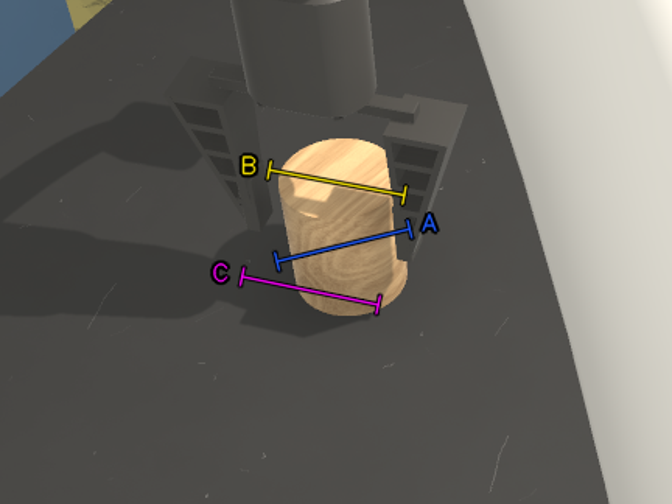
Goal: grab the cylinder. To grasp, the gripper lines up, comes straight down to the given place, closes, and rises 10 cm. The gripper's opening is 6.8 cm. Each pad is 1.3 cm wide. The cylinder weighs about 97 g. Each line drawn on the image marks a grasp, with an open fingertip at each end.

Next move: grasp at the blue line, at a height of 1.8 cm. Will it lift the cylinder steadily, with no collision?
Yes
